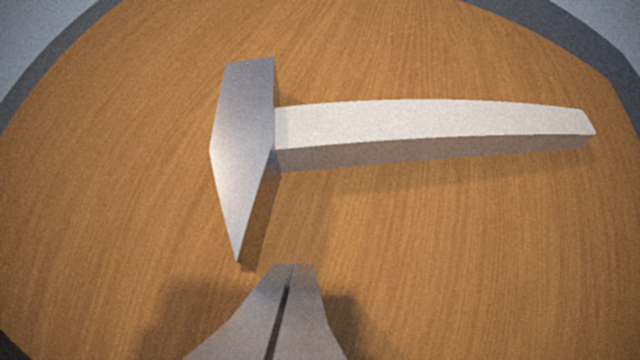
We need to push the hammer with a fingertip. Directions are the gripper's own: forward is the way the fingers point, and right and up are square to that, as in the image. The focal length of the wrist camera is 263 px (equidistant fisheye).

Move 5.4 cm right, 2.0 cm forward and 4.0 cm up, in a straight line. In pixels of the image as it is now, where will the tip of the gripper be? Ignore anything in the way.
[432, 157]

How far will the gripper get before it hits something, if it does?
All the way
